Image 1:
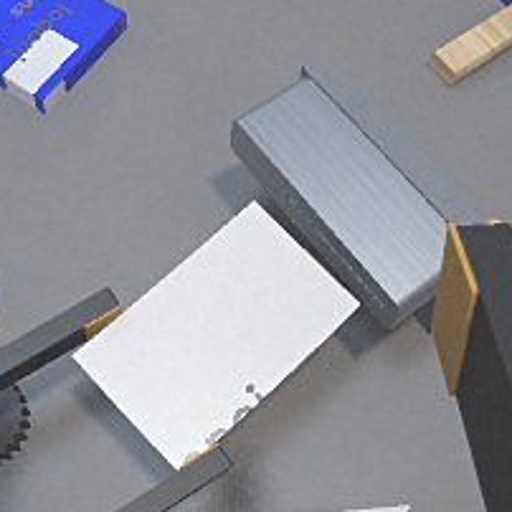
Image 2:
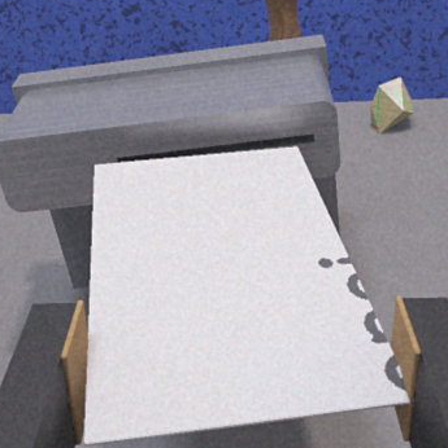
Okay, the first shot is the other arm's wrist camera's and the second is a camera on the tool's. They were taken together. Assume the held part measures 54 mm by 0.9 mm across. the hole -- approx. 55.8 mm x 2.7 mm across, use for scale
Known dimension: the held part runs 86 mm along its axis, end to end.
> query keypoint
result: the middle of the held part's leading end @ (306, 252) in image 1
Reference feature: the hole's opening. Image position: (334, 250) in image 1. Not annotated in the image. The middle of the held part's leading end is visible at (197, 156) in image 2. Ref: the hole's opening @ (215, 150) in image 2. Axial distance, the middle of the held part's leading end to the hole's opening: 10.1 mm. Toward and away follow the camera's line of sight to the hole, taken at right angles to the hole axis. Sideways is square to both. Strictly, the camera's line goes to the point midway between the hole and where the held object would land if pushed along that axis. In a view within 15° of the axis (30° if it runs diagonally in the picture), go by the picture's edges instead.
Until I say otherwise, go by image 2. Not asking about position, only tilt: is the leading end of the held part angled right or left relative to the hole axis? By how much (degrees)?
Left, 8°
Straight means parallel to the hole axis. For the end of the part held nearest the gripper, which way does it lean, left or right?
right
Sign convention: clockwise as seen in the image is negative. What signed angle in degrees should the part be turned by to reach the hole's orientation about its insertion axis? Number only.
6
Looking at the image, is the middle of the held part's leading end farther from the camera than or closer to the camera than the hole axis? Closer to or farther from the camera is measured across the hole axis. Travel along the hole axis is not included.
Closer
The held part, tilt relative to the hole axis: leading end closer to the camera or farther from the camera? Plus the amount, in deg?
Closer, 1°
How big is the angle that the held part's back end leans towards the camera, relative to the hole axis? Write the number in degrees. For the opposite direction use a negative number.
-1
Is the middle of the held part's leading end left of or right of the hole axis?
Left
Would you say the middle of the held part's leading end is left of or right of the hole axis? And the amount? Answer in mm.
Left, 5 mm
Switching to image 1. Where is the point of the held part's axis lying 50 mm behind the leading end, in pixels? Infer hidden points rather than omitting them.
(204, 345)
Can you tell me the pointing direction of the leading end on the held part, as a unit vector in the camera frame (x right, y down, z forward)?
[0.73, -0.57, 0.37]
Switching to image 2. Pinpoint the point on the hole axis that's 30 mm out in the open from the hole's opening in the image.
(213, 208)
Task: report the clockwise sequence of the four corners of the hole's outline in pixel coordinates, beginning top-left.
(116, 157), (314, 133), (314, 142), (118, 166)
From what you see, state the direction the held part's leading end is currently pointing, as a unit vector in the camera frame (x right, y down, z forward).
[-0.13, -0.50, 0.86]
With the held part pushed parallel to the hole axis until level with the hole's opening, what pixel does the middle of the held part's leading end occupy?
(198, 139)
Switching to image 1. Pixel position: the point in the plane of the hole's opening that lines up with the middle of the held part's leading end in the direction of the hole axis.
(328, 237)
